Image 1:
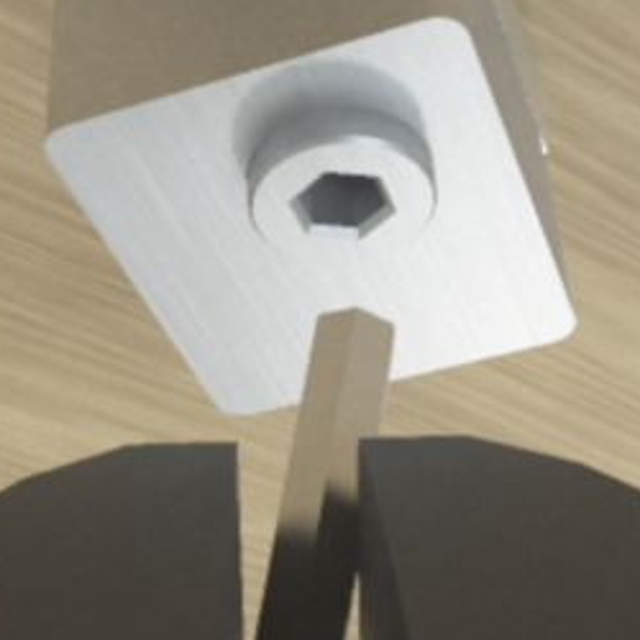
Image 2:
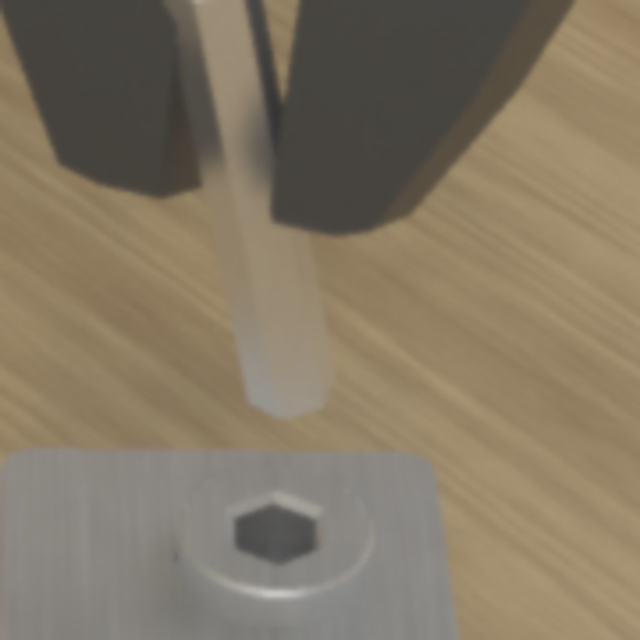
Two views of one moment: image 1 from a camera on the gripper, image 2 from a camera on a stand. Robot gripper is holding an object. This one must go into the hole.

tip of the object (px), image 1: [356, 328]
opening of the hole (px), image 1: [342, 206]
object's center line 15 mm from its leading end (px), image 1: [326, 500]
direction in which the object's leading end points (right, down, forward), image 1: [0.18, -0.82, 0.55]
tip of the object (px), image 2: [293, 393]
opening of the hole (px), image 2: [276, 527]
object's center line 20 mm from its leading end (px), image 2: [250, 184]
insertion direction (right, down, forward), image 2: [-0.11, 0.80, 0.59]
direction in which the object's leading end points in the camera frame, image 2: [0.11, 0.79, 0.61]
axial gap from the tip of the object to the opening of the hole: 13.0 mm
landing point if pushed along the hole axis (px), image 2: [281, 523]
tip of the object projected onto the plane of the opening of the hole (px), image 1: [346, 201]
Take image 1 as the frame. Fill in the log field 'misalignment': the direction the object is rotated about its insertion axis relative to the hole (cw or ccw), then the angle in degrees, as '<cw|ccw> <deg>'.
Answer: cw 19
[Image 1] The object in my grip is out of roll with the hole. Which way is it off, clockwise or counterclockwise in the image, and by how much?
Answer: Clockwise, by 19°.
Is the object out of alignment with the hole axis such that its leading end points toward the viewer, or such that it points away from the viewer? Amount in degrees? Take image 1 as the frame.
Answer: toward, 3°
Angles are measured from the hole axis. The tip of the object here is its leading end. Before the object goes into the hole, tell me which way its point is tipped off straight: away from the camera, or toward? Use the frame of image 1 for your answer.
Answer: Toward
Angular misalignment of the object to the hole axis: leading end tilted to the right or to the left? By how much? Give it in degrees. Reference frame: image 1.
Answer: right, 12°
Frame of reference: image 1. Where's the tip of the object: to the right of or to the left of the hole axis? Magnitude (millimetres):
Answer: right, 0.3 mm
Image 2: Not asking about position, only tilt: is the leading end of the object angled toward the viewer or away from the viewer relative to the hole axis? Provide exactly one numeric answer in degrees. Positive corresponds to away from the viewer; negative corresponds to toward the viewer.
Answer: +1
